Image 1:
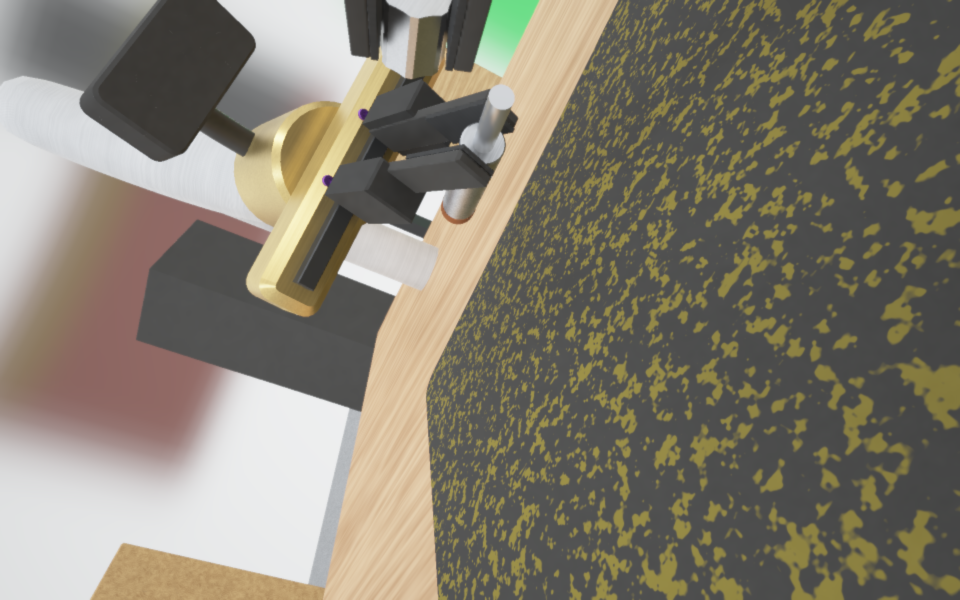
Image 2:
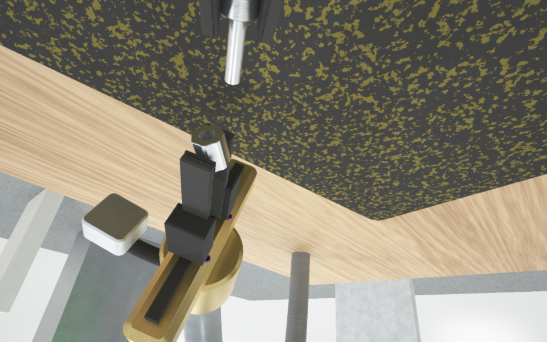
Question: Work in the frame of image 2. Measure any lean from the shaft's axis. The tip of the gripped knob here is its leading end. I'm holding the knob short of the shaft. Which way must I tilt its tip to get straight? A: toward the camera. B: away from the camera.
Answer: A

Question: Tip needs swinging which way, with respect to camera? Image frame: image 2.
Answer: Toward the camera.

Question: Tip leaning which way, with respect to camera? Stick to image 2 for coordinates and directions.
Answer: Away from the camera.

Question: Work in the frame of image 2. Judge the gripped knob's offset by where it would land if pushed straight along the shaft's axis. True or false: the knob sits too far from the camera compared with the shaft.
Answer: False

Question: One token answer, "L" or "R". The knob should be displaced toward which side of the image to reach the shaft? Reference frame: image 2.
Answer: R

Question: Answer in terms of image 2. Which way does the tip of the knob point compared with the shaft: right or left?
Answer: Left

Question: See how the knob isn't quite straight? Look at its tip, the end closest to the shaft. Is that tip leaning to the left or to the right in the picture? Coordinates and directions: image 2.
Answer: Left
